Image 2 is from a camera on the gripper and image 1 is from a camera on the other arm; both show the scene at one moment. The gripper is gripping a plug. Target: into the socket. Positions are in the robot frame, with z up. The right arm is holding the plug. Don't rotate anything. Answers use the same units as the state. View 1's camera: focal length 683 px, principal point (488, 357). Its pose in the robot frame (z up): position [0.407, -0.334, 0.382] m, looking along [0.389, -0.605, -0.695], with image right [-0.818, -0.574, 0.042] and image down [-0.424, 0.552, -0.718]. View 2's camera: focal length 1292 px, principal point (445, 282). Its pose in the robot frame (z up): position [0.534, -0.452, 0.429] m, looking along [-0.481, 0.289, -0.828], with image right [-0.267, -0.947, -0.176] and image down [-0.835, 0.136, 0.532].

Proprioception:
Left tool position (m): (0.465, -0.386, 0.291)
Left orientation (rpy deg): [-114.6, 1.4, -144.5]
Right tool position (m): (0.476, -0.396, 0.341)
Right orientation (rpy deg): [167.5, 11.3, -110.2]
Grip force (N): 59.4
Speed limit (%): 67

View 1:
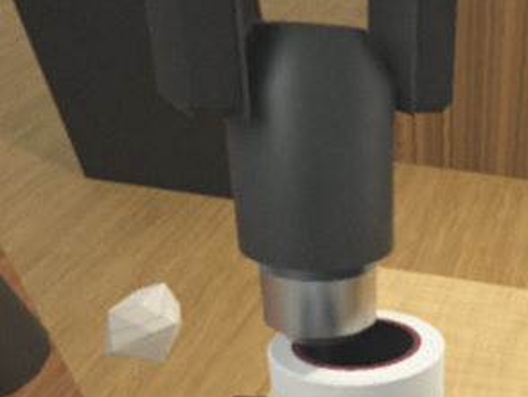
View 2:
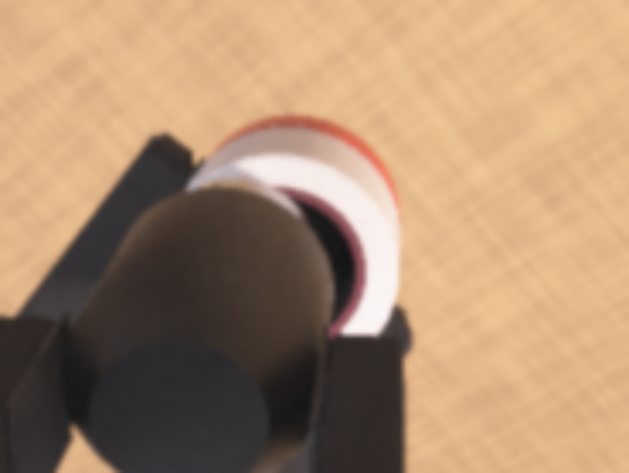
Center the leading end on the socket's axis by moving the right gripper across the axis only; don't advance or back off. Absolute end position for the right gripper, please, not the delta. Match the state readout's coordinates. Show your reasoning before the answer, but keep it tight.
Now at (0.476, -0.396, 0.341)
Move by (-0.005, -0.003, 0.000)
x: 0.476 - 0.005 = 0.471
y: -0.396 - 0.003 = -0.399
z: 0.341 + 0.000 = 0.341
=> (0.471, -0.399, 0.341)
